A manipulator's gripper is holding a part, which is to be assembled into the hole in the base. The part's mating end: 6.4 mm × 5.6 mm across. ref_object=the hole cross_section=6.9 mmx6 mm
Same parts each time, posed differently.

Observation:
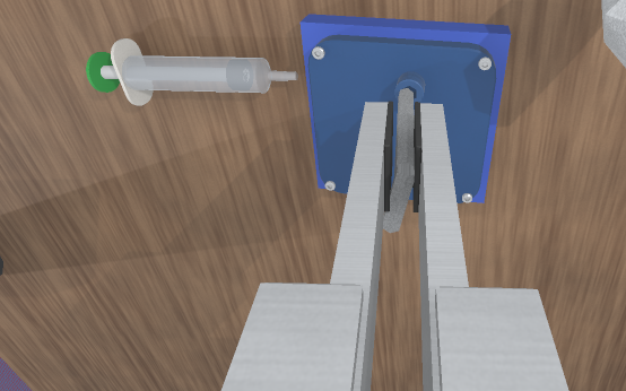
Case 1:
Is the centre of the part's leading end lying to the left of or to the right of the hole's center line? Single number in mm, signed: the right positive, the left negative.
-1

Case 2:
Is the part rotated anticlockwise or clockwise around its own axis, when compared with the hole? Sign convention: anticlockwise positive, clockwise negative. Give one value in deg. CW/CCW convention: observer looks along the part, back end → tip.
-12

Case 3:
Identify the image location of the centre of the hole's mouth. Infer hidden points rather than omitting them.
[409, 93]

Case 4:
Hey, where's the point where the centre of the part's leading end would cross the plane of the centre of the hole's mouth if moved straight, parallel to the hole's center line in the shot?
[406, 94]

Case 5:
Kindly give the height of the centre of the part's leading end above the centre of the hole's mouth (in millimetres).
0

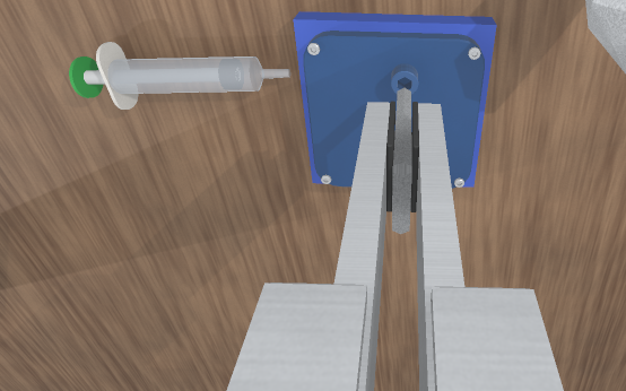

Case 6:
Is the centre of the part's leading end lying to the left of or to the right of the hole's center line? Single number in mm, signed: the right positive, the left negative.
0

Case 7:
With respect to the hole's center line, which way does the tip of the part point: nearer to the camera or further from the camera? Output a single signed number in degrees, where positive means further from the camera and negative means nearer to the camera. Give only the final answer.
0

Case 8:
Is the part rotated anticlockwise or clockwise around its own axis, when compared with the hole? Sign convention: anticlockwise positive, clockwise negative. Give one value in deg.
0

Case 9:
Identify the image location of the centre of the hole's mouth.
[404, 84]

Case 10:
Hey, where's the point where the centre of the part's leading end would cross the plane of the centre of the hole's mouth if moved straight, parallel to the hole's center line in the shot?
[404, 84]

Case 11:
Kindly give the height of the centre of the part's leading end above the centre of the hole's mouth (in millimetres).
10

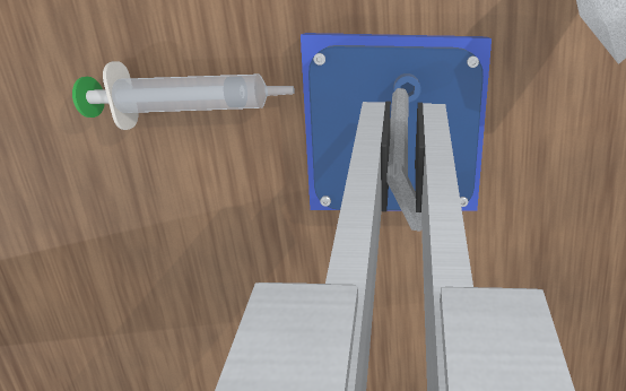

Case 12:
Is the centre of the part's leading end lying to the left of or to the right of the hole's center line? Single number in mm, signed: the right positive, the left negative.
-3

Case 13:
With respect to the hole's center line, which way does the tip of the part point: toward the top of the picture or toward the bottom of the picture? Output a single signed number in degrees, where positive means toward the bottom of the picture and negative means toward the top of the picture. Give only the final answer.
-14

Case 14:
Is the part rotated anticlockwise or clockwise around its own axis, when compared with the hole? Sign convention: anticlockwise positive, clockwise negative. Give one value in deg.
23

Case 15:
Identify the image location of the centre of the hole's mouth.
[407, 89]

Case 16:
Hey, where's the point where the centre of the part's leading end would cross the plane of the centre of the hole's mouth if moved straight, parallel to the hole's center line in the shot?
[399, 87]

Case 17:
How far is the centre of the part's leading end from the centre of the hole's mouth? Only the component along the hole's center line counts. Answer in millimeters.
Can't tell exactly when looking along the axis: roughly 8 to 28 mm. A look from the side would help.

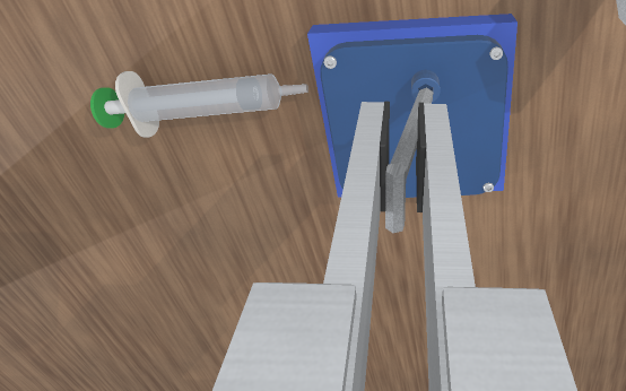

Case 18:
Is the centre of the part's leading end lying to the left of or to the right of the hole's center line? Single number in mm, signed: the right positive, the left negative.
0

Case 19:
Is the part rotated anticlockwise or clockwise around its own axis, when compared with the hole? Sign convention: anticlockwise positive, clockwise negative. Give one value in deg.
-5

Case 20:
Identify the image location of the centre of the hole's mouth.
[425, 91]

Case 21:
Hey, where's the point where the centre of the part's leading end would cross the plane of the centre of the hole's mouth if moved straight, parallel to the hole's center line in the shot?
[426, 91]

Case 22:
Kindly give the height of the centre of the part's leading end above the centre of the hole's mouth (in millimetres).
3
